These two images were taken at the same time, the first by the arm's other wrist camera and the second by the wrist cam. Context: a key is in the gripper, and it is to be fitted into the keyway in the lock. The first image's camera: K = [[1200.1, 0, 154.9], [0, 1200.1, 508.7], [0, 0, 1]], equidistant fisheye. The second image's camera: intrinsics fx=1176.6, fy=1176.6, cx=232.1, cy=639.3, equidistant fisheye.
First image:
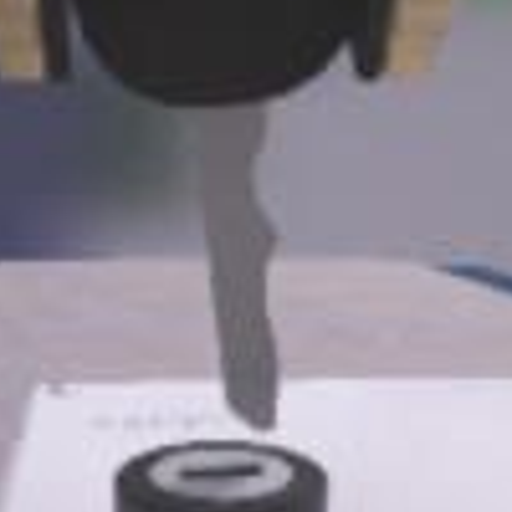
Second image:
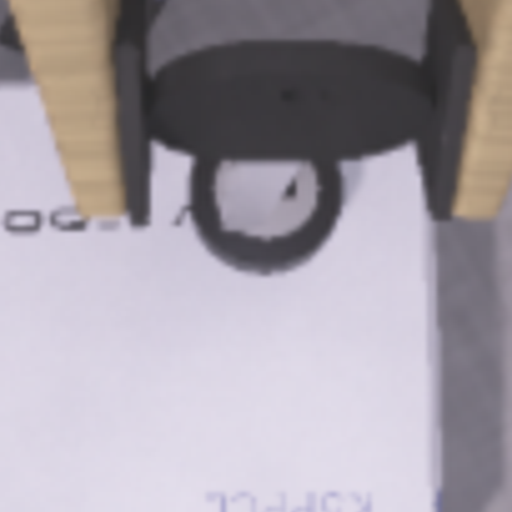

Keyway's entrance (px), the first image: (221, 472)
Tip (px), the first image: (265, 428)
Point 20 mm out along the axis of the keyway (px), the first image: (221, 259)
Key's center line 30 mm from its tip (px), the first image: (231, 116)
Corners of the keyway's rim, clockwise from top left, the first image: (178, 468), (262, 467), (265, 477), (179, 478)
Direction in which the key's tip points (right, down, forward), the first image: [0.13, 0.91, 0.39]
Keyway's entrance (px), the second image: (266, 188)
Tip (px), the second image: (230, 223)
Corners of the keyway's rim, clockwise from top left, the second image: (234, 178), (296, 177), (297, 198), (235, 198)
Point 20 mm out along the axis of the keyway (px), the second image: (272, 145)
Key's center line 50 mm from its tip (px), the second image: (302, 83)
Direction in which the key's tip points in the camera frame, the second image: [-0.12, -0.11, 0.99]
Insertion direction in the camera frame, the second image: [-0.01, -0.13, 0.99]
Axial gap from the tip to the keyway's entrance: 3 mm
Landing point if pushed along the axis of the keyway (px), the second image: (230, 227)
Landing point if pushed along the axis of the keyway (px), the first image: (265, 453)

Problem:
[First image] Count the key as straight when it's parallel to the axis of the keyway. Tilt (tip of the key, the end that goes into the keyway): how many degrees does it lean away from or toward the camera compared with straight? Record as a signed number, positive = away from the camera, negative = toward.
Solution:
2°

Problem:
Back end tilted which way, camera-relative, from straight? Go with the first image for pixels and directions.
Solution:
Toward the camera.

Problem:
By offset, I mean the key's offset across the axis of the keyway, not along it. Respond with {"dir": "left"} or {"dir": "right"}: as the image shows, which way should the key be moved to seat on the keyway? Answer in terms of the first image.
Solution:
{"dir": "left"}

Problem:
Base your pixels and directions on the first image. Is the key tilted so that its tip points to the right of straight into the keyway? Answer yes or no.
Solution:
yes

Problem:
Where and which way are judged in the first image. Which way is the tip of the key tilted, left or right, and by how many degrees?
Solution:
Right, 6 degrees

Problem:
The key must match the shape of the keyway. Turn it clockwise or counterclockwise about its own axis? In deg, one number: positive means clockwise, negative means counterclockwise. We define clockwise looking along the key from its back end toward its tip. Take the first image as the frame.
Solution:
0

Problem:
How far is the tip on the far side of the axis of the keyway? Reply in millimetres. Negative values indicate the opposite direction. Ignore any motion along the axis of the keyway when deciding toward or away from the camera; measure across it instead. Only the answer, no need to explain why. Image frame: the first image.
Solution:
6

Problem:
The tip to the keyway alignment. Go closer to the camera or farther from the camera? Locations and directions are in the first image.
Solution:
Closer

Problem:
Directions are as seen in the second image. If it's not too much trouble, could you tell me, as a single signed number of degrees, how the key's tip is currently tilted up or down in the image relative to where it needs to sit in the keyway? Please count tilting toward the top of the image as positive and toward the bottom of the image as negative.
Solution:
-2°
